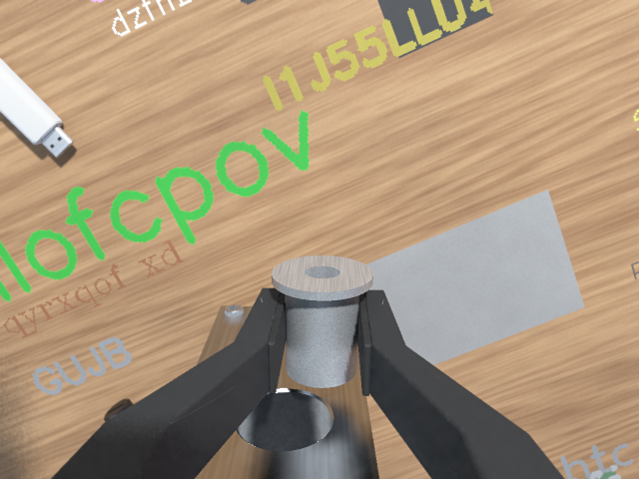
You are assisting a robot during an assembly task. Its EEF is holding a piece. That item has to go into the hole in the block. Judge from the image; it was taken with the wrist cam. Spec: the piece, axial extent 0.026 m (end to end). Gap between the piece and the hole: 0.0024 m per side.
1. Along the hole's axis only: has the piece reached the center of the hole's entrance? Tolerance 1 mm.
No

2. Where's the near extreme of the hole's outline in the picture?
[282, 449]

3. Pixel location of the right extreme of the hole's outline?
[331, 416]

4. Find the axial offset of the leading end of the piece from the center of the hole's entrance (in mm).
8.1 mm

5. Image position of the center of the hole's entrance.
[284, 417]

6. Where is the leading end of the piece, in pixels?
[321, 367]

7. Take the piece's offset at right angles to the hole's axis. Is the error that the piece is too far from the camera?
Yes

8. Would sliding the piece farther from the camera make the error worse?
Yes

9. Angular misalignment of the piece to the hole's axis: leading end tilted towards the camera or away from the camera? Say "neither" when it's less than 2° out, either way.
neither

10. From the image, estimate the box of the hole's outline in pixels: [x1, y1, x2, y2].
[236, 390, 331, 449]

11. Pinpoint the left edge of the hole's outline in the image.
[237, 417]

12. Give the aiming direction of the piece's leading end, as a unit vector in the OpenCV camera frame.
[-0.01, 0.95, 0.30]

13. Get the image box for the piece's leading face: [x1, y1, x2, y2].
[286, 349, 356, 387]

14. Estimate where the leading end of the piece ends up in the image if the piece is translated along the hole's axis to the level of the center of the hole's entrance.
[321, 395]

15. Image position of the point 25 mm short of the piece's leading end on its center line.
[322, 274]

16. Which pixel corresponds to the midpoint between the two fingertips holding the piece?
[322, 310]
